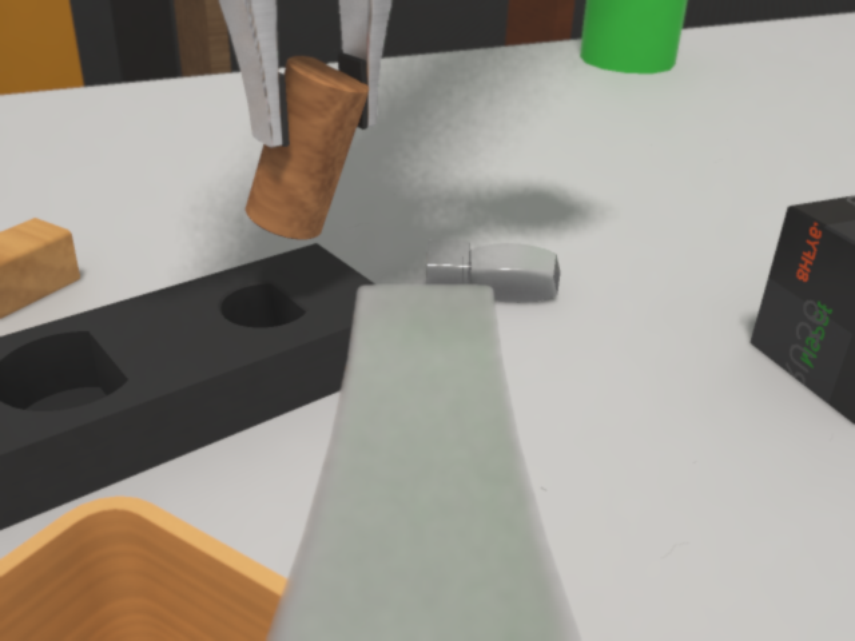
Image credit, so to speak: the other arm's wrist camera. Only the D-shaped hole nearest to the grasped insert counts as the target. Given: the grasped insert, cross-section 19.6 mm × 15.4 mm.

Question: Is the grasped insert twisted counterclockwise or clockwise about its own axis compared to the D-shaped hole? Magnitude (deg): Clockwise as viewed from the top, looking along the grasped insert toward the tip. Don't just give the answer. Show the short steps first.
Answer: Across its tip, its midline runs from [253, 204] to [313, 237]
Matched to the D-shaped hole, that would run from [265, 202] to [302, 239]
So it's rolled about 26° counterclockwise
=> Counterclockwise, 26°
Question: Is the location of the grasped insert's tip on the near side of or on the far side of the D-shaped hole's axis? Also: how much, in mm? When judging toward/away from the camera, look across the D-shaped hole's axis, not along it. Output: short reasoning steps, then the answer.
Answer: Tip at [283, 220], D-shaped hole at [264, 303]
Gap along the axis ≈ 20.8 mm
Pushed straight in, it lands at [287, 293]
Its miss has a component of 9.1 px to the far side
Scale that way ≈ 1.94 px/mm
Offset = 9.1 / 1.94 = 4.7 mm
=> Far side, 4.7 mm
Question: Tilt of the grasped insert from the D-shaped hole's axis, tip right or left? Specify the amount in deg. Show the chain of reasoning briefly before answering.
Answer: Tip at [283, 220]
30 mm back along its center line: [318, 108]
If it were straight, that would be at [277, 102]
The difference has a component of 41.1 px right
At about 4.34 px/mm, that's 41.1 / 4.34 = 9.5 mm
Its top leans asin(9.5 / 30) = 18° that way, so its tip points left
=> Left, 18°
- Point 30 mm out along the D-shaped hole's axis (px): [257, 195]
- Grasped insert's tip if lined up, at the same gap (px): [259, 230]
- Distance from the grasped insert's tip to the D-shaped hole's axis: 7.5 mm
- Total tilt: 18°
